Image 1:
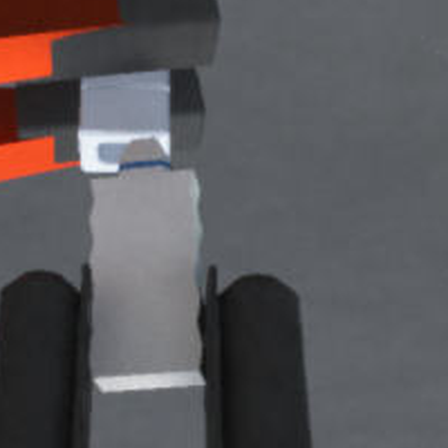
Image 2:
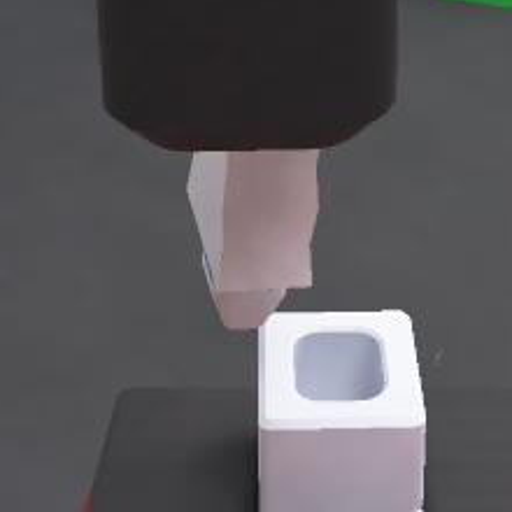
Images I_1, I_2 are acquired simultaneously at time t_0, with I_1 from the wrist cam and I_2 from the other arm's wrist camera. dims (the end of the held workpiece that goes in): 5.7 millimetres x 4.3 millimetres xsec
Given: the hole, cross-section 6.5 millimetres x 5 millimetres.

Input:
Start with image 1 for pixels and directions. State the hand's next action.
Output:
Swing the held workpiece's tail end 4.0° closer to the camera, pivoting on its tip. Twist it 10.5° clockwise, as seen from its tail end. Shift the held workpiece 2 mm left and 6 mm farther from the camera. Then guide it straight in.
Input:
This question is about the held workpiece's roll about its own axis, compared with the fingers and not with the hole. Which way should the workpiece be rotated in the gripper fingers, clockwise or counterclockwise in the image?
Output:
Clockwise
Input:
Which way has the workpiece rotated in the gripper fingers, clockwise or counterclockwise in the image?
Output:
Counterclockwise
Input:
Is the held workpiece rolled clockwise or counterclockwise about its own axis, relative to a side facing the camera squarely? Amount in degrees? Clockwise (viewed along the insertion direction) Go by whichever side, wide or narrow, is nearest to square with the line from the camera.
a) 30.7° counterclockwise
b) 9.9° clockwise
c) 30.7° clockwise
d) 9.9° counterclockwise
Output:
d
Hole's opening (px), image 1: (124, 154)
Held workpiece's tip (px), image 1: (144, 142)
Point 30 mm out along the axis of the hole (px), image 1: (116, 419)
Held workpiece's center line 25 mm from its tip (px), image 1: (149, 371)
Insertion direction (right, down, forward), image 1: [0.02, -0.75, 0.66]
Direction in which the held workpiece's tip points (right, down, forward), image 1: [-0.01, -0.80, 0.60]
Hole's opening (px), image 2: (338, 362)
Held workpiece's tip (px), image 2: (241, 313)
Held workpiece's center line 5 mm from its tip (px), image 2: (246, 236)
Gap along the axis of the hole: 2 mm
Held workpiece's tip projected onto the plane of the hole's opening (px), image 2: (241, 338)
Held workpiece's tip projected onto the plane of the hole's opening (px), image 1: (144, 129)
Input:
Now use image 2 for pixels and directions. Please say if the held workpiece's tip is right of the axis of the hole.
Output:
No
